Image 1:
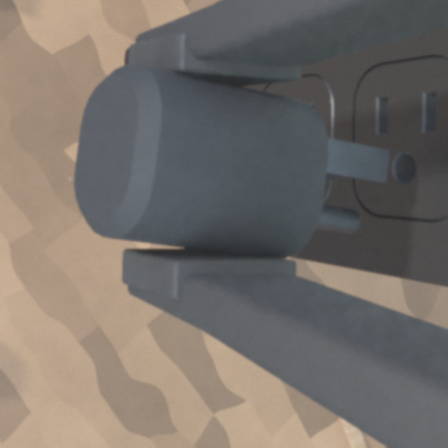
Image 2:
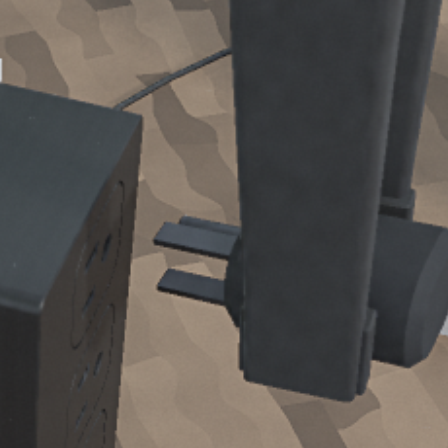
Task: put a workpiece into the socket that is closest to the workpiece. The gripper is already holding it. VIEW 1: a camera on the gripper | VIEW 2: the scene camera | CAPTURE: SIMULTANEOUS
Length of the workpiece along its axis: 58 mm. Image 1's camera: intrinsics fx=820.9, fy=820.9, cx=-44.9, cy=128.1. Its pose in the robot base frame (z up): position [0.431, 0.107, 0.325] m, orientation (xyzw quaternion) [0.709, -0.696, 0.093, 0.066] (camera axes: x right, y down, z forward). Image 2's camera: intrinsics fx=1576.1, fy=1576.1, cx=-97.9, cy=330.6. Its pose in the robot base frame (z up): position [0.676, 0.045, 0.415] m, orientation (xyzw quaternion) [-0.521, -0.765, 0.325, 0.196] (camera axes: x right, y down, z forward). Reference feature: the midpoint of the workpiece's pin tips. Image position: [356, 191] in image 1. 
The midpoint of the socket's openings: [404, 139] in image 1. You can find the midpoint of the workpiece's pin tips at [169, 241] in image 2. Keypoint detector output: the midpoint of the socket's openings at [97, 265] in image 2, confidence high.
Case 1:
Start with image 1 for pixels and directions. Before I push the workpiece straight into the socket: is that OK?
No. Swing the workpiece's rear end 6° down in the image and 8° away from the camera, pivoting on its tip. Shift the workpiece 10.9 mm up in the image and 1.9 mm away from the camera. Then slide it straight in.
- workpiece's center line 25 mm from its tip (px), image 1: [254, 174]
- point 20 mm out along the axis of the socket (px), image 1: [317, 134]
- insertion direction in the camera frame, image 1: [0.97, 0.04, 0.22]
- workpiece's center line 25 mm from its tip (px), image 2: [282, 266]
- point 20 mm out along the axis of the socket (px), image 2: [188, 289]
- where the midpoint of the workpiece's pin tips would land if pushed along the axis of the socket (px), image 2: [114, 227]
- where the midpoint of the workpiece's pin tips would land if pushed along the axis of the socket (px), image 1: [409, 193]
